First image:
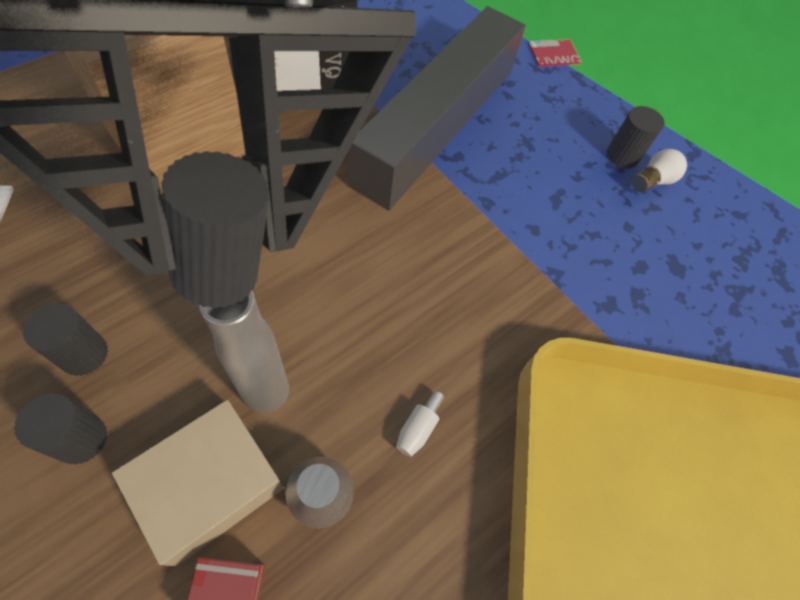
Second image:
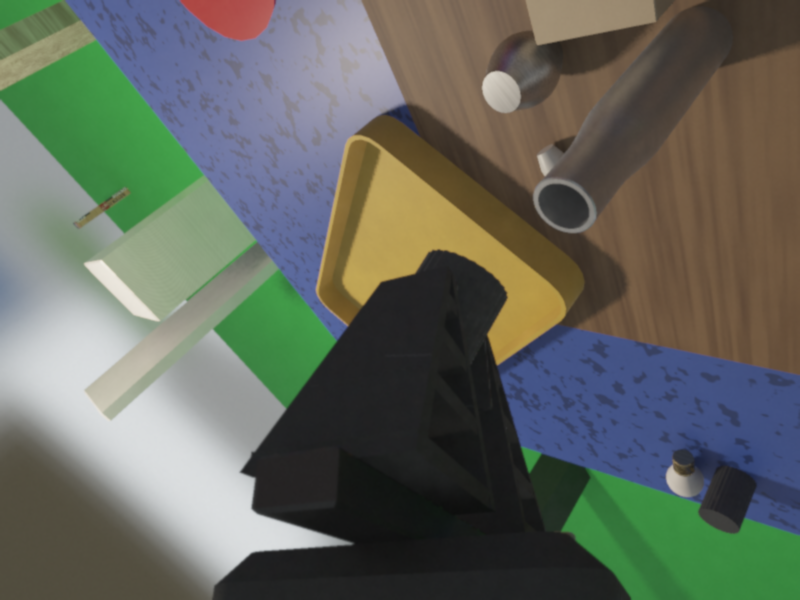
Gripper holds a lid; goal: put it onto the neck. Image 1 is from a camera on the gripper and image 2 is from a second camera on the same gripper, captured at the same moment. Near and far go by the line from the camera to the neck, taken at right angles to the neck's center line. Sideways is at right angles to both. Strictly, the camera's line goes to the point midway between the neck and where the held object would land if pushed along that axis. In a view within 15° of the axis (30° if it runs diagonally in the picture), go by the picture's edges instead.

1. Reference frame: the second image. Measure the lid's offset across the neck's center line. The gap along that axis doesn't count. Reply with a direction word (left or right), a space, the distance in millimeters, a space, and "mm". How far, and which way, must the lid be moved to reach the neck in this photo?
right 7.1 mm
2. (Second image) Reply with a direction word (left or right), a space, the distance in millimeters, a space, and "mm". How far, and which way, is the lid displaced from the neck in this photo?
left 7.1 mm
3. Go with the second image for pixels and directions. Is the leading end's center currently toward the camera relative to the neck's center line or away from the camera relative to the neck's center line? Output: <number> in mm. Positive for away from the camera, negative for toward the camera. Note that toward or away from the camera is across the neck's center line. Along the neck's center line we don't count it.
5.2
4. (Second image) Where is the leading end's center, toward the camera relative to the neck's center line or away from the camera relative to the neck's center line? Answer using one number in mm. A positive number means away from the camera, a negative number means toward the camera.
5.2
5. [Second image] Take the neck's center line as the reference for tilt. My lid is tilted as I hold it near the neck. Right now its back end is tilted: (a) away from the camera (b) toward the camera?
a
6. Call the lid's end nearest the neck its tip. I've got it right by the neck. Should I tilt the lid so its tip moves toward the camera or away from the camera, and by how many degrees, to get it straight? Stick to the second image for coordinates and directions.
Tip away from the camera, 11°
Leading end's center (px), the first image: (214, 272)
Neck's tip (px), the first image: (226, 300)
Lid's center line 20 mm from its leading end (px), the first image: (216, 220)
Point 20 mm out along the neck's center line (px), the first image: (212, 267)
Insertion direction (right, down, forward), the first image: [-0.09, 0.46, 0.88]
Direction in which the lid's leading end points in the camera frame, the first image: [-0.29, 0.55, 0.78]
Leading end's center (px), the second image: (466, 277)
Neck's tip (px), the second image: (563, 206)
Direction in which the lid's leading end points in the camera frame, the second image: [0.52, -0.81, 0.27]
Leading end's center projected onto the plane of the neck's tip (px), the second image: (531, 200)
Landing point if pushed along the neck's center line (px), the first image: (236, 323)
